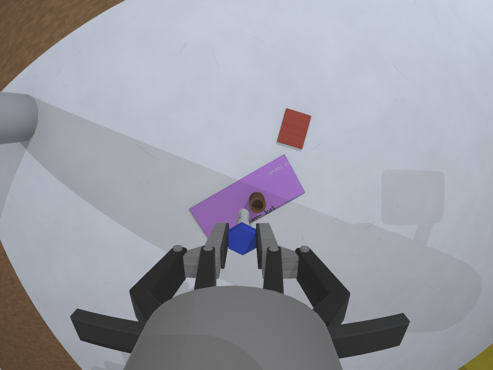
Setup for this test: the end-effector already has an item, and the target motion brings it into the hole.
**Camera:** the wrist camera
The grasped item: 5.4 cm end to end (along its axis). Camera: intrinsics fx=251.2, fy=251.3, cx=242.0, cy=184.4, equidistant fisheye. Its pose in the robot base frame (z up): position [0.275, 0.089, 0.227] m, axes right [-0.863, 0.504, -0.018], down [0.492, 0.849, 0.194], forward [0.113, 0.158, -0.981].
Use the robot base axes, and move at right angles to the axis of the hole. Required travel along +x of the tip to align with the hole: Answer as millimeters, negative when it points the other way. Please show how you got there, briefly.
Move right ≈ 12.1 mm, along [-0.89, 0.46, 0.00]
Move to the far side ≈ -3.7 mm, along [0.46, 0.89, 0.00]
x: 12.1 × -0.89 + -3.7 × 0.46 = -12.5 mm
So: -12.5
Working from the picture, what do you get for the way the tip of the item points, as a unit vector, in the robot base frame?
[0.00, 0.00, -1.00]
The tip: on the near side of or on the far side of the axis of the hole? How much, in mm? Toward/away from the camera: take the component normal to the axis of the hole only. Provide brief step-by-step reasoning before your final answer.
Tip at (243,214), hole at (257,205)
Gap along the axis ≈ 11.3 mm
Pushed straight in, it lands at (243,210)
Its miss has a component of 4.2 px to the far side
Scale that way ≈ 1.13 px/mm
Offset = 4.2 / 1.13 = 3.7 mm
So: 3.7 mm to the far side
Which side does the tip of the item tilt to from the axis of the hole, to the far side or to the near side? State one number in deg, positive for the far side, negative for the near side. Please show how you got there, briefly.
Tip at (243,214)
50 mm back along its center line: (242,238)
If it were straight, that would be at (242,238)
The difference has a component of 0.2 px to the near side
At about 1.47 px/mm, that's 0.2 / 1.47 = 0.1 mm
Its tail end leans asin(0.1 / 50) = 0° that way
So: 0
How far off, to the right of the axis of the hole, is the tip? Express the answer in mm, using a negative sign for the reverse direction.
-12.1
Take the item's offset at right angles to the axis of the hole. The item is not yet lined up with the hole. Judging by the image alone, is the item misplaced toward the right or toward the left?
Toward the left
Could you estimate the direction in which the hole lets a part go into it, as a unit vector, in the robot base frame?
[0.00, 0.00, -1.00]
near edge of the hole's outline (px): (257,199)
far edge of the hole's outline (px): (257,210)
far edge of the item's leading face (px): (243,219)
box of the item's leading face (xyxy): [237, 208, 249, 219]
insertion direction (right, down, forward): [0.02, -0.19, 0.98]
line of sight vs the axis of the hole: 16°
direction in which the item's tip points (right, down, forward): [0.02, -0.19, 0.98]
